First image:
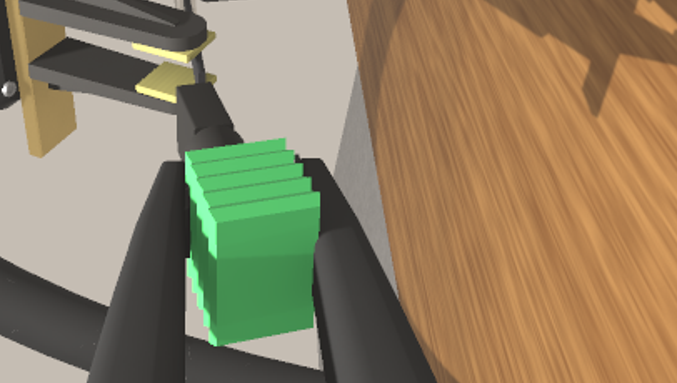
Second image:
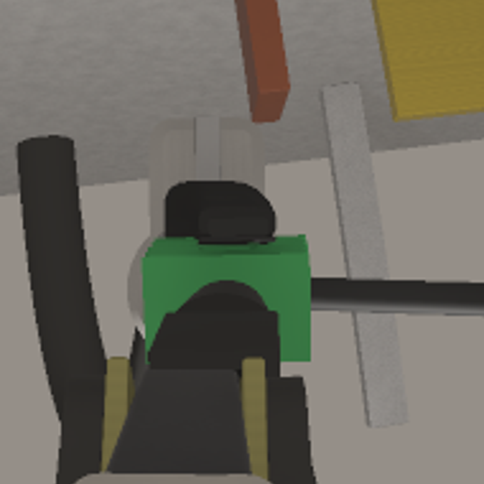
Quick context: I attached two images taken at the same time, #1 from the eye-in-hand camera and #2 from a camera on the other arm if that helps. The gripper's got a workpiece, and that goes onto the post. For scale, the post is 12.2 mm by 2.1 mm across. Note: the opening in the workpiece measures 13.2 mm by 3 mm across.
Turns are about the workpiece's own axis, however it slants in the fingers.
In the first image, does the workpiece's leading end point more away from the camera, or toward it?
away

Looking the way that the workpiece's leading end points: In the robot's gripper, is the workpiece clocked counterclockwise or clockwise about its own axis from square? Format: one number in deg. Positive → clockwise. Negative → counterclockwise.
0.2
